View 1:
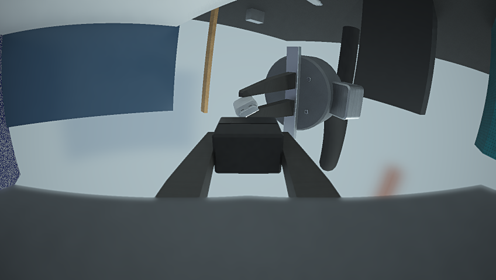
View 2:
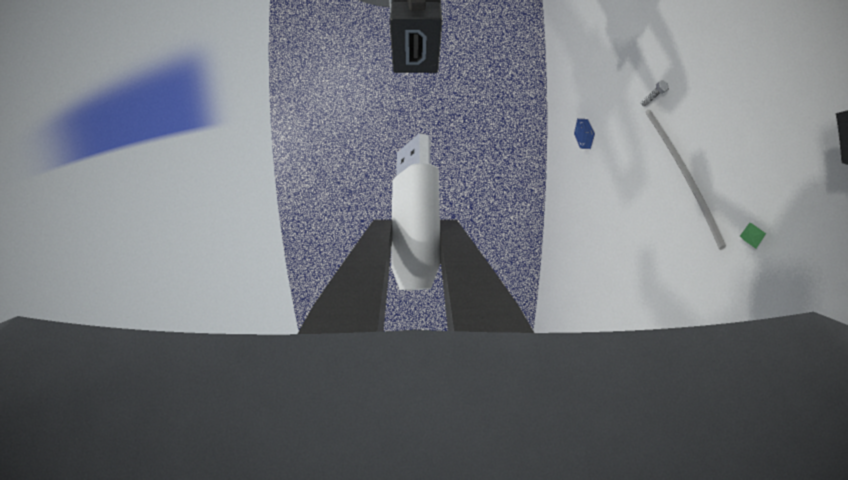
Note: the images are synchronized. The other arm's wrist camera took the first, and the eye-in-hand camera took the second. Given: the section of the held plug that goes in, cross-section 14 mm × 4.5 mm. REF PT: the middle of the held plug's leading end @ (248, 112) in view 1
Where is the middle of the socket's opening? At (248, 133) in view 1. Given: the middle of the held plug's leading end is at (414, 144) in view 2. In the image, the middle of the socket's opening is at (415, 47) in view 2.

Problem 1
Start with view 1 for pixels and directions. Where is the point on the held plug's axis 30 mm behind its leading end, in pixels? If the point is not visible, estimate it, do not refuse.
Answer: (243, 102)
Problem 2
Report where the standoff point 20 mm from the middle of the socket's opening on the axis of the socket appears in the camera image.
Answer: (248, 121)
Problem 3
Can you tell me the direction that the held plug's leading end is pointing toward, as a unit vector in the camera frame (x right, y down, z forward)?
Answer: [0.13, 0.38, -0.92]
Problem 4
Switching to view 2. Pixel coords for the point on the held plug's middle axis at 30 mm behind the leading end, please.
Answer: (414, 250)
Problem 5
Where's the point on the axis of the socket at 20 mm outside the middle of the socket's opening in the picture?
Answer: (415, 88)
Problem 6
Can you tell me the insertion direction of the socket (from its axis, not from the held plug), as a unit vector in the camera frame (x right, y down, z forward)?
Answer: [-0.01, -0.95, 0.31]
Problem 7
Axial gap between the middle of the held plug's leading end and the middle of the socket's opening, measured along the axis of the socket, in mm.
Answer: 41.5 mm
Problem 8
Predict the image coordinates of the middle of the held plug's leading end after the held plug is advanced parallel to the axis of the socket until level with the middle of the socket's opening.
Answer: (415, 47)
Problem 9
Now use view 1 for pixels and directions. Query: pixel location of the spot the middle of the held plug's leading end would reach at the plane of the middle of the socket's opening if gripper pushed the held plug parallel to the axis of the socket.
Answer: (248, 133)
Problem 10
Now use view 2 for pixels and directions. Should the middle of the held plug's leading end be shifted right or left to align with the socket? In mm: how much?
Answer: Right, 0.1 mm
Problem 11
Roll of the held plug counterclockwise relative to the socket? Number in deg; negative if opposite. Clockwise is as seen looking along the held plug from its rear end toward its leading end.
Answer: -27
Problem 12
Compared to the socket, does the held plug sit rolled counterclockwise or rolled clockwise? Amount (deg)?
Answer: Clockwise, 27°
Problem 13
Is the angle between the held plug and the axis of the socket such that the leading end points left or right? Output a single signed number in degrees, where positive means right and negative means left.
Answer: 0
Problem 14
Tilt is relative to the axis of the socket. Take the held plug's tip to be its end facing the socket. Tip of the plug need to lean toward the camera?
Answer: No
